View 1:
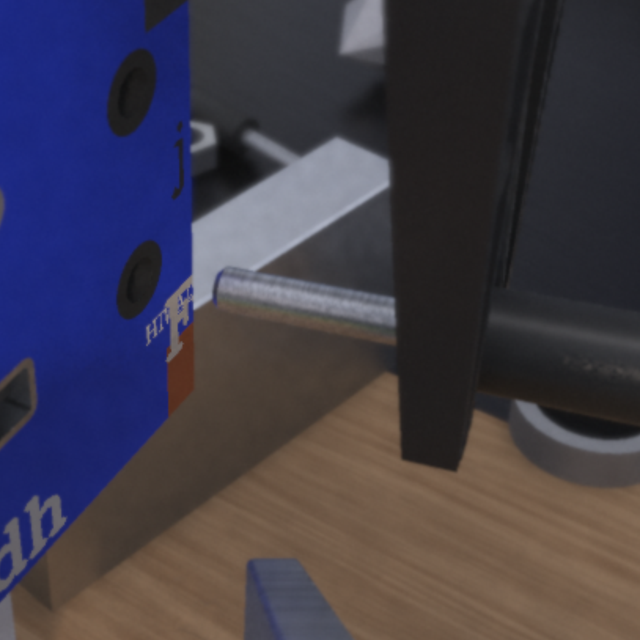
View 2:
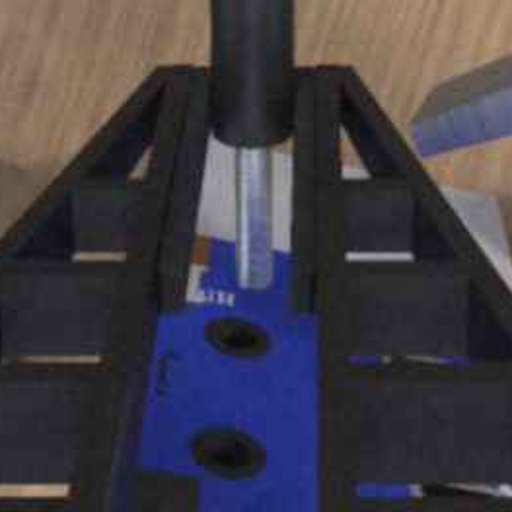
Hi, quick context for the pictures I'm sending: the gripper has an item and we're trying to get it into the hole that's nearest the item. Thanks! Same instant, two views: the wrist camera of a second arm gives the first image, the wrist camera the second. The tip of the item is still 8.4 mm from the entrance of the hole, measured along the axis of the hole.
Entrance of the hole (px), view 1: (139, 279)
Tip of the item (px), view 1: (217, 287)
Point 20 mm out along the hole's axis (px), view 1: (338, 351)
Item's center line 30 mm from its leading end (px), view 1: (577, 356)
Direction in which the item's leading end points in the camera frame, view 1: [-0.90, -0.17, 0.41]
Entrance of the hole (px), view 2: (237, 337)
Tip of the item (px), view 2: (254, 284)
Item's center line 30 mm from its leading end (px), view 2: (252, 24)
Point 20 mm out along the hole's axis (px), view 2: (274, 175)
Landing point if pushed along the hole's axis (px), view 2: (238, 351)
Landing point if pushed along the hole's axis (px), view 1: (136, 258)

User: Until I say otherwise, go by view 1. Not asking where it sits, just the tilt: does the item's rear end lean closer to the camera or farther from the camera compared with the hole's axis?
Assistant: Farther

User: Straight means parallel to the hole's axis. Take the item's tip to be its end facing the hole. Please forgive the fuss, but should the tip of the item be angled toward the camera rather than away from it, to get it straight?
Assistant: No

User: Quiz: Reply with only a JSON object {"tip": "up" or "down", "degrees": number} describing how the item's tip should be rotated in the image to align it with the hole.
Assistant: {"tip": "up", "degrees": 8.3}

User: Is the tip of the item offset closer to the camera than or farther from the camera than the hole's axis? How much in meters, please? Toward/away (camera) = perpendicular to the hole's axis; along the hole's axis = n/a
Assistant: Closer, 0.0020 m

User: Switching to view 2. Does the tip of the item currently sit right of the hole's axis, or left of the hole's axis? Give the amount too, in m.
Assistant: Right, 0.0005 m
